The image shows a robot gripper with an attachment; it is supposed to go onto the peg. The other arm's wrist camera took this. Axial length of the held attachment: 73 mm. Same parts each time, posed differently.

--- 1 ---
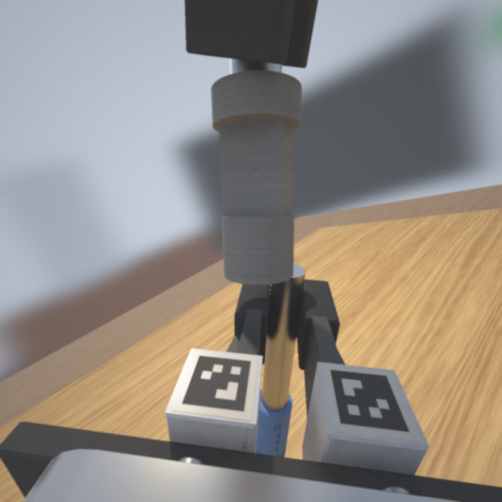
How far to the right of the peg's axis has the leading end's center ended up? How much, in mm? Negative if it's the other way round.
-9.8
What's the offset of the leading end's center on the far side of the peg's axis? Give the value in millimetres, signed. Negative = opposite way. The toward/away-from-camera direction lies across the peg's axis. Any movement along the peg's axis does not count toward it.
-10.5
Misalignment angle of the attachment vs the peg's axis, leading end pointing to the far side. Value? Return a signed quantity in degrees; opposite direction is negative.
-12
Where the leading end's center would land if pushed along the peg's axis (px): (258, 281)

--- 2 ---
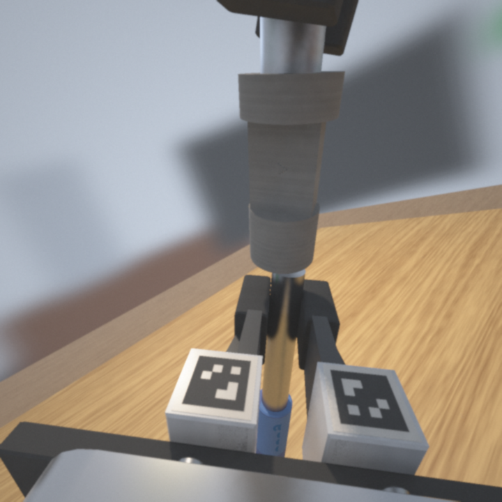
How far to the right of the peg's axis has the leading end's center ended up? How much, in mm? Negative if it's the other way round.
-3.0
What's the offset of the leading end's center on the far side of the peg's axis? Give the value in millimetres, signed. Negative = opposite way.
0.7
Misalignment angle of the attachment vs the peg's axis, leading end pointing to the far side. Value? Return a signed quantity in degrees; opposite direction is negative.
12
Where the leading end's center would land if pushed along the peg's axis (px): (280, 267)

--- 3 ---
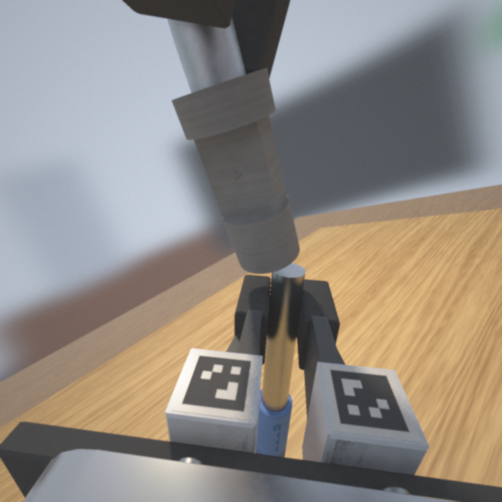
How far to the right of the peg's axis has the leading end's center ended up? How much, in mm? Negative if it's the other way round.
-7.3
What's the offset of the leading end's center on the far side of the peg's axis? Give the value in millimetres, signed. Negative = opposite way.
1.1
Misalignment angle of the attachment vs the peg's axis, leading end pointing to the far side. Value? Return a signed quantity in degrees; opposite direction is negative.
12
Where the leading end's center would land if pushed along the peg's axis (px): (268, 266)

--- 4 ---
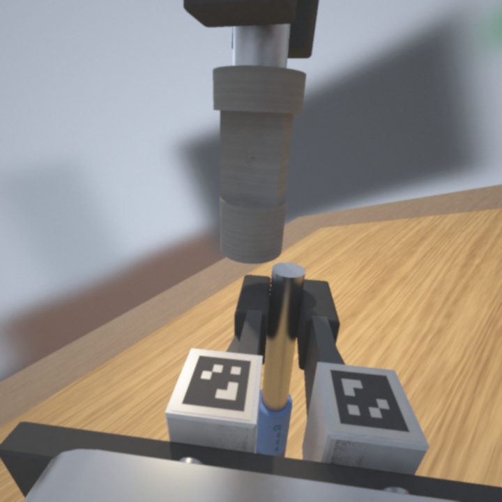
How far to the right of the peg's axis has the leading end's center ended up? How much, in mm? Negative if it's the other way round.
-13.9
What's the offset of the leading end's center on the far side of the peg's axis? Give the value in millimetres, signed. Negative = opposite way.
2.9
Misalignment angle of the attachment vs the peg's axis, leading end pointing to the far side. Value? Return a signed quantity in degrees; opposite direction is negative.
4
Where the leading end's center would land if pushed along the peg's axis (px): (250, 262)

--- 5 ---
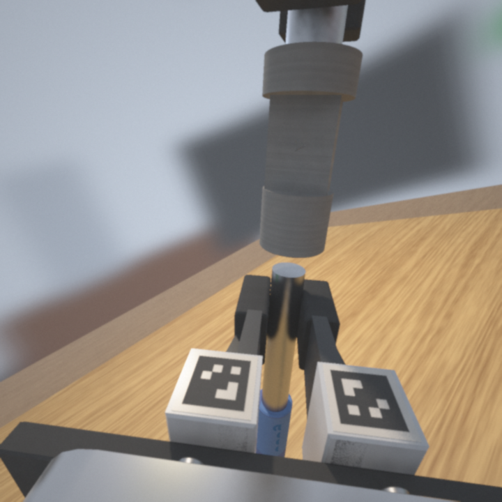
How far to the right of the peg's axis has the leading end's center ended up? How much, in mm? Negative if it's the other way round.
0.0
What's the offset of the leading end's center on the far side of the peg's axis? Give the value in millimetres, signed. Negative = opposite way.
0.0
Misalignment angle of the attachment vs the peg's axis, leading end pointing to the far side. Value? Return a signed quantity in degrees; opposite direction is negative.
0
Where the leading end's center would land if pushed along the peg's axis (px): (288, 269)

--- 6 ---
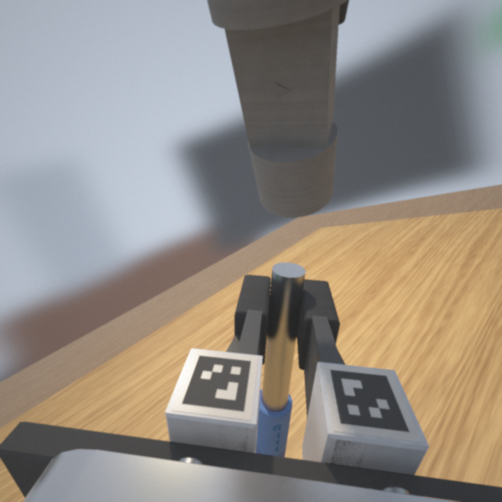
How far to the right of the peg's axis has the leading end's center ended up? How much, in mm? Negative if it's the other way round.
-0.6
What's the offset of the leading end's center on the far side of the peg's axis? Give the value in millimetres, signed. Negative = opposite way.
-3.3
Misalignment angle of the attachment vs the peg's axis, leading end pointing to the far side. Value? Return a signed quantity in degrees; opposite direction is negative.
33
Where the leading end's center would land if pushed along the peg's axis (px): (286, 273)

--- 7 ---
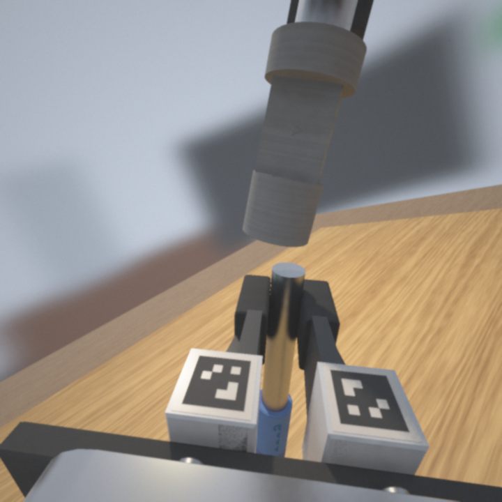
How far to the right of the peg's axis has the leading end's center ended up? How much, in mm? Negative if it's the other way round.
-5.7
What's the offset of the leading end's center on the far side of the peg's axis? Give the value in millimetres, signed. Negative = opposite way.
-2.1
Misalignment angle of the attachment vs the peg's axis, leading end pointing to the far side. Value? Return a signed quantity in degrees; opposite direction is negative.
-5
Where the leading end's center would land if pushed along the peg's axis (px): (272, 270)

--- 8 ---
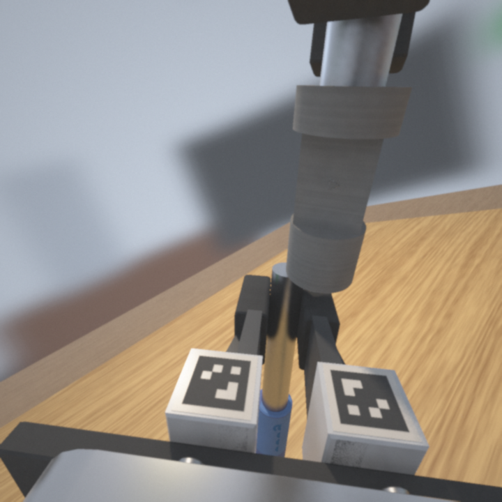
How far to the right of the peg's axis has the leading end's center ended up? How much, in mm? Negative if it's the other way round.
10.0
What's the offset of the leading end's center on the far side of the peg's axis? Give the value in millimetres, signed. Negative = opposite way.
-2.7
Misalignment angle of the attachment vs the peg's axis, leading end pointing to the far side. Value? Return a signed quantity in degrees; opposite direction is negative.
9
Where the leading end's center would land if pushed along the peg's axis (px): (317, 277)
